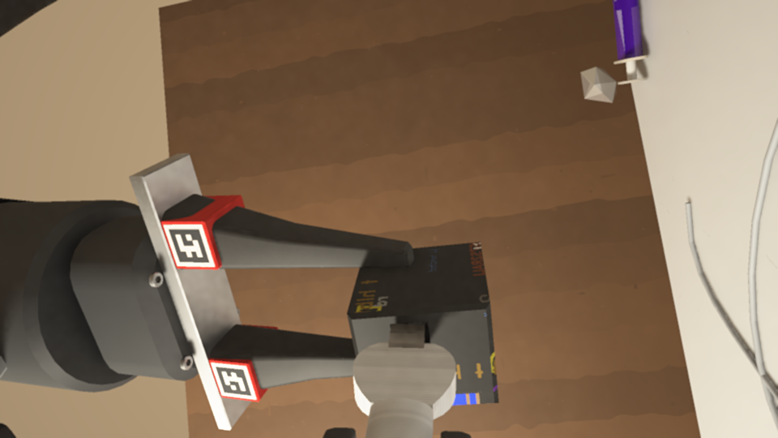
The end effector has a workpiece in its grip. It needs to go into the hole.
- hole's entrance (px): x=411, y=338
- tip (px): x=408, y=336
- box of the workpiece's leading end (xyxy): [392, 323, 424, 350]
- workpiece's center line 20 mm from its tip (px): x=403, y=390
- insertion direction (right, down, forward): [0.09, -0.40, 0.91]
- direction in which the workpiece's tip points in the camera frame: [0.09, -0.41, 0.91]
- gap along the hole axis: 1.0 mm
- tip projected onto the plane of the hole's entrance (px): x=408, y=334

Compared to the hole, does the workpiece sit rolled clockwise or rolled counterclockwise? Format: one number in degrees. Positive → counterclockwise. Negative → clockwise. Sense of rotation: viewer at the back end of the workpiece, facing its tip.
-6

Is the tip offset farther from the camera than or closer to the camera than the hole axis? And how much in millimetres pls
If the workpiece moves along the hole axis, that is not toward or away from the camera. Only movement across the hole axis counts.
1.2 mm closer

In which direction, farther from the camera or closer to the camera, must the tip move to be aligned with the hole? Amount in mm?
1.2 mm farther

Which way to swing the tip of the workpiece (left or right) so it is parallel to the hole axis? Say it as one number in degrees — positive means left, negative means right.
0

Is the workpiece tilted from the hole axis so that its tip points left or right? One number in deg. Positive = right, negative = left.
0

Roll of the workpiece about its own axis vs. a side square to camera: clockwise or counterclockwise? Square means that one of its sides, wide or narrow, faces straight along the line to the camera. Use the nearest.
counterclockwise
